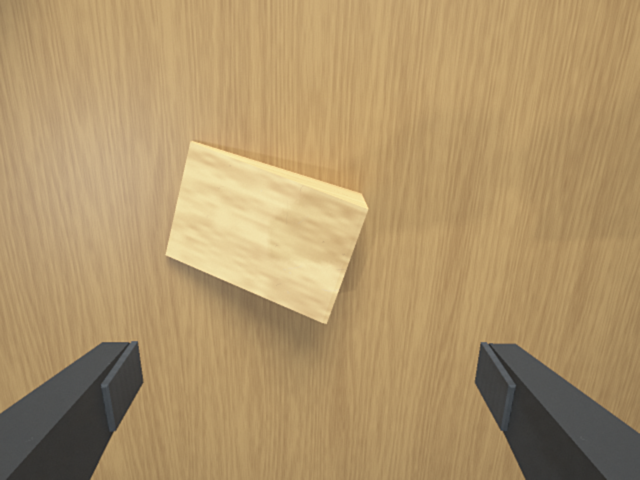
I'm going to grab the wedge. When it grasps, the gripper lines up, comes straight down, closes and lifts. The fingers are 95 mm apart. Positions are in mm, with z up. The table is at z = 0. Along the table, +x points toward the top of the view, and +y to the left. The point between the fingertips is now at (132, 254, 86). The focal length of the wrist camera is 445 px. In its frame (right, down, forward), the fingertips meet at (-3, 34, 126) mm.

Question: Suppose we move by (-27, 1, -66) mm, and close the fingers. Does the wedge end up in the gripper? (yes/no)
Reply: no

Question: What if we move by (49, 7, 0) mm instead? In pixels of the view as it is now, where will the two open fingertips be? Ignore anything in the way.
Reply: (85, 192) and (470, 196)

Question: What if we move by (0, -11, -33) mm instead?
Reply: (207, 306) and (476, 307)
